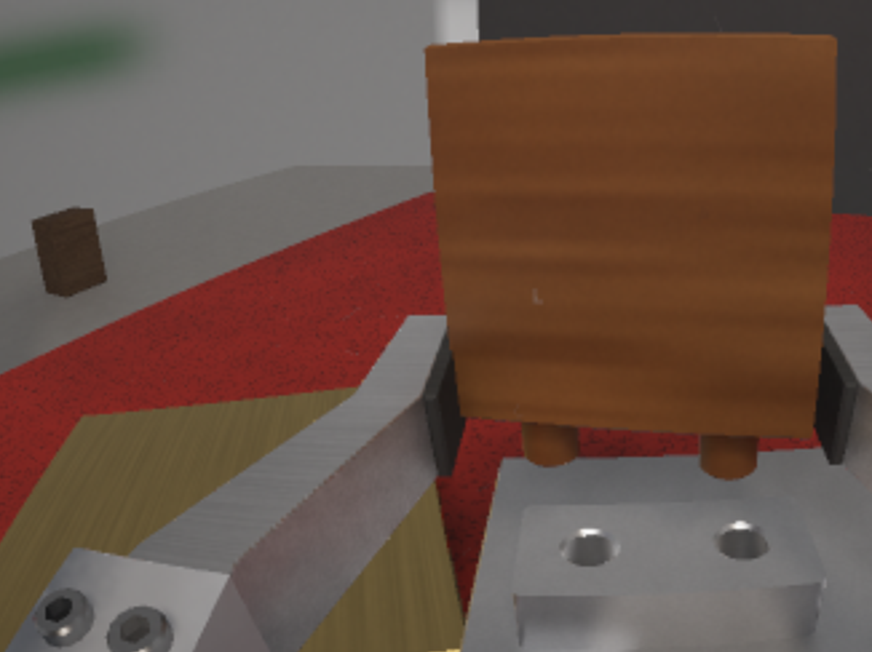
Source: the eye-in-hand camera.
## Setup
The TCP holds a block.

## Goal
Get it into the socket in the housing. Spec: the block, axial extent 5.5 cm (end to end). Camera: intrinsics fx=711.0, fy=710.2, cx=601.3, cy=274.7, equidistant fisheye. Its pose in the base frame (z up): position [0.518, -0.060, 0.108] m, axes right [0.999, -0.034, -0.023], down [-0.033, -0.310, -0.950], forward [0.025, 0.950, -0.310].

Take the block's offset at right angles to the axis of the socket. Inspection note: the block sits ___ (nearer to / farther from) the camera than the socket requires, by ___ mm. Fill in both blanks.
Nearer to, 6.2 mm

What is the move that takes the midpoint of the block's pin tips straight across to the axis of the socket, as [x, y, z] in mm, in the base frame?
[5.0, 5.7, 0.0]

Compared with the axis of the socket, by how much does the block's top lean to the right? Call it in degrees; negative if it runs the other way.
0

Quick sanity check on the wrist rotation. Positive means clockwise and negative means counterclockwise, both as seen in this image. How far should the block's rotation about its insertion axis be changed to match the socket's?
-11°

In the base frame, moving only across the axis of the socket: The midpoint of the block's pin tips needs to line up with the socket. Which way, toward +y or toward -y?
+y

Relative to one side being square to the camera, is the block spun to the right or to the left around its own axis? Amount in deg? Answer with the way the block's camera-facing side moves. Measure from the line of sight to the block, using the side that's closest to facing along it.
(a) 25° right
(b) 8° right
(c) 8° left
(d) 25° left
c

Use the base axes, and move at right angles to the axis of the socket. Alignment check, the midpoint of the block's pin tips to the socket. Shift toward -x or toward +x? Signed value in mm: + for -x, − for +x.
-5.0

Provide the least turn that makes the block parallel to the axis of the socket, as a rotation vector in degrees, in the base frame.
[0, 0, 0]

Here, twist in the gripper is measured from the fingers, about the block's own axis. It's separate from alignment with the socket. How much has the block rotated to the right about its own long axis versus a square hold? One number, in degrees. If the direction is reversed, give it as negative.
-11

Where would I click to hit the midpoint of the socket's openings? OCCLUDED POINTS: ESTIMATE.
(666, 544)

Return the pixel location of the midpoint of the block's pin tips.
(638, 461)

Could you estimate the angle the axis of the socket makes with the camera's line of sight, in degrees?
50°

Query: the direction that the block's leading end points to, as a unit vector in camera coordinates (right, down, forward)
[0.03, 0.95, 0.31]

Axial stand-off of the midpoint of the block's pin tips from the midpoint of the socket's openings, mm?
20.1 mm

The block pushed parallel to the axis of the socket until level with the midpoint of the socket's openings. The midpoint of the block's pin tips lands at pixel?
(638, 570)

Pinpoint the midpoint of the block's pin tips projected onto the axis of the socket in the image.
(669, 438)

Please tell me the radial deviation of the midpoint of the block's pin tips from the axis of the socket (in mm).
7.5 mm
